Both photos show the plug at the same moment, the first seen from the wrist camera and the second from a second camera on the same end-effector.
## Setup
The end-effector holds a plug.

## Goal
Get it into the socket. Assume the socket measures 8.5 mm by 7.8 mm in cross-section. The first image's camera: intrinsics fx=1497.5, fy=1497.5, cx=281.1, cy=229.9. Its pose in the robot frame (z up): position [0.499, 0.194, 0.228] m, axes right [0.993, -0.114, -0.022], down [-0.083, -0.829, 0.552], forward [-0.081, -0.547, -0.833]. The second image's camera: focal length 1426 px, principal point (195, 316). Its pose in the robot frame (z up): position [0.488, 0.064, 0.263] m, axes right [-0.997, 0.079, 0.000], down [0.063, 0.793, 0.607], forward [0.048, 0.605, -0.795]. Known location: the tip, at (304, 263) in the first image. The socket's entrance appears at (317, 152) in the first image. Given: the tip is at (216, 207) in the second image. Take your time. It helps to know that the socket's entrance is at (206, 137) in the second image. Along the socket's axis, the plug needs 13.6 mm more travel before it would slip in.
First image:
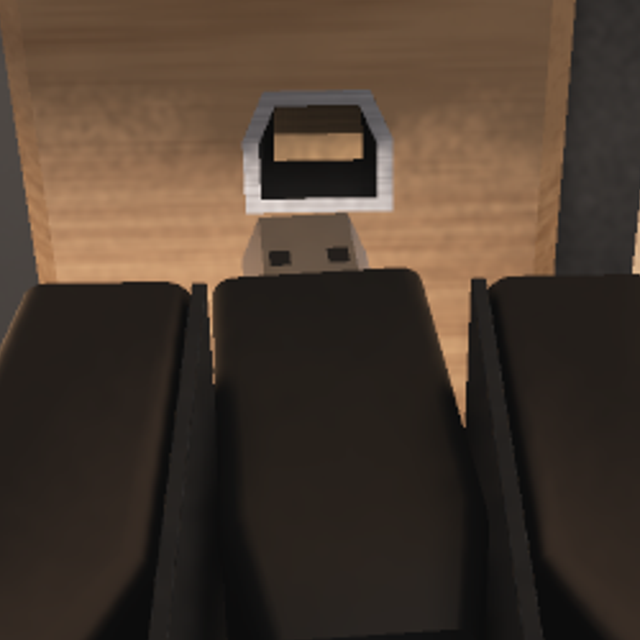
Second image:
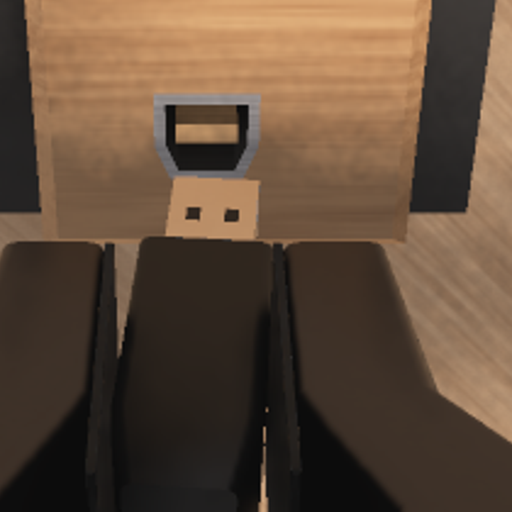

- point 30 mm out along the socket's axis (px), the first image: (317, 428)
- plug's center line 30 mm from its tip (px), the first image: (350, 574)
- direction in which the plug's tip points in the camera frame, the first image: [-0.06, -0.47, 0.88]
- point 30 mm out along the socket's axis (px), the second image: (208, 313)
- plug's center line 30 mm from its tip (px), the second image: (189, 438)
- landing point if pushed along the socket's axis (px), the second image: (215, 135)
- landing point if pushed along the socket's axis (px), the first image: (305, 155)

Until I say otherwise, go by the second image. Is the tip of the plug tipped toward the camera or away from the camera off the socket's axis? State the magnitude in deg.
toward, 5 degrees

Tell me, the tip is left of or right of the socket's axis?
right

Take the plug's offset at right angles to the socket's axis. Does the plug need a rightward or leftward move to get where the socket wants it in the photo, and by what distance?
Leftward, 0.9 mm

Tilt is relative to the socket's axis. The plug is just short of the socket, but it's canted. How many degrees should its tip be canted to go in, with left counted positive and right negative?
+5°
